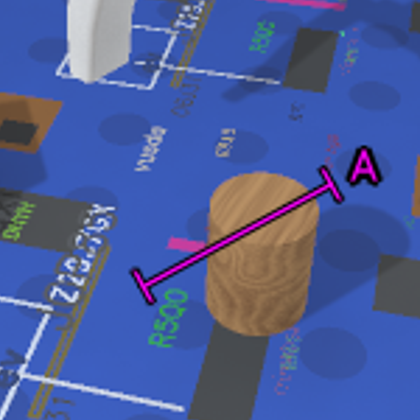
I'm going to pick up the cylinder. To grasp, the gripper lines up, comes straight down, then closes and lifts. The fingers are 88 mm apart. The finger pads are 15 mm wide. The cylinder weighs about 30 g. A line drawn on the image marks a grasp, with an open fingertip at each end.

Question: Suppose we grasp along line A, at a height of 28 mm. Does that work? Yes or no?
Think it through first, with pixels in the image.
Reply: Open fingertips: (143, 286) and (331, 184)
Way in: clear.
The fingers overlap it by 17 mm from their tips.
Width at the pads: 36 mm
Once gripped, the pads press on it about 10° from head-on.
Weight: about 30 g
Center of mass: (259, 254), 8 mm horizontally from the middle of where it's gripped
The pads can hold that.
Answer: Yes
